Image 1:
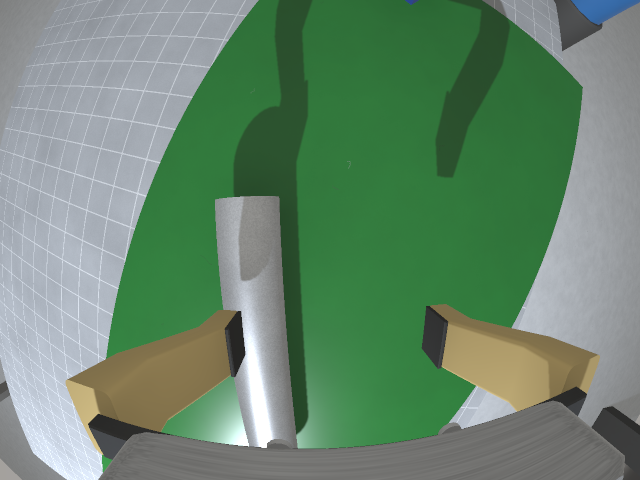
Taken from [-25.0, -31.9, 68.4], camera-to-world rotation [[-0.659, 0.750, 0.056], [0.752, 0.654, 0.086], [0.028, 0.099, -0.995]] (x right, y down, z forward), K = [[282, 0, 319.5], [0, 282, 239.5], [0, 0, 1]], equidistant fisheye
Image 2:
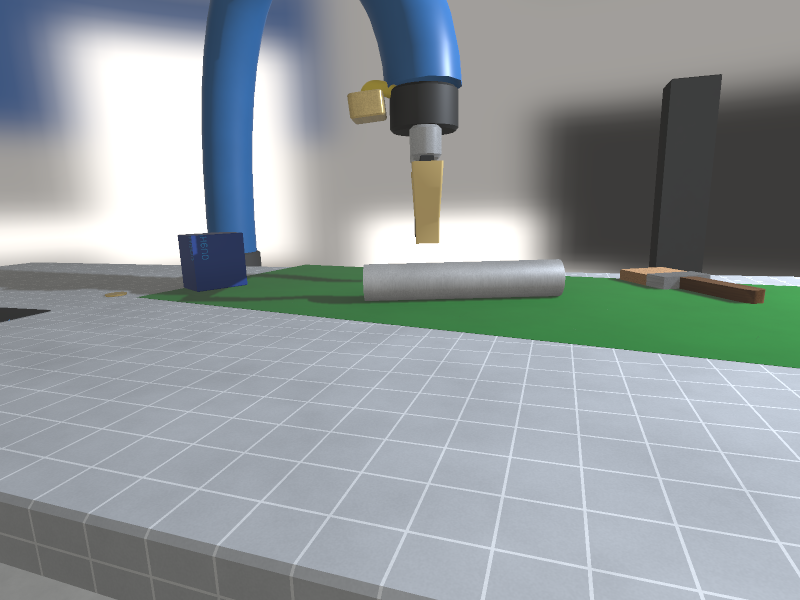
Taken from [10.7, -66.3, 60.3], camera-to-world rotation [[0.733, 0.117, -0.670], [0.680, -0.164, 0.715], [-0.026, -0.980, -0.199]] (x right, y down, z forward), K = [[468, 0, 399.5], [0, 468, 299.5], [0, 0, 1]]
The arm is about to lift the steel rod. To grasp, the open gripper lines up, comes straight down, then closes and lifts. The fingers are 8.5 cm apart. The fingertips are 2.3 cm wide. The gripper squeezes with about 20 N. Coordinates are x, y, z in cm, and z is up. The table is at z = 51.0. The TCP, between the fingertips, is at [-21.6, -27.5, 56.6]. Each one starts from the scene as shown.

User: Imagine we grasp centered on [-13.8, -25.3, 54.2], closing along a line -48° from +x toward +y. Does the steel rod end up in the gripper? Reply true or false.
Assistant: false

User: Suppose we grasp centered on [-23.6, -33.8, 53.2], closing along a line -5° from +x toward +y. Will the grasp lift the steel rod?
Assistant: No

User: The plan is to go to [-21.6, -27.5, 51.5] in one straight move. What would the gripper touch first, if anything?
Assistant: The steel rod

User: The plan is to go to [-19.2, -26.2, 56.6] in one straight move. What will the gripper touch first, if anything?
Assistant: Nothing

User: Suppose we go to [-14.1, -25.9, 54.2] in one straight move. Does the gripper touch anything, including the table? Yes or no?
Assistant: No

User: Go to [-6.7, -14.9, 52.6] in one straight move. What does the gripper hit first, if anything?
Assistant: The steel rod

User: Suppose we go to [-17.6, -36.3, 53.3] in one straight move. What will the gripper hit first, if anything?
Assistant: The steel rod
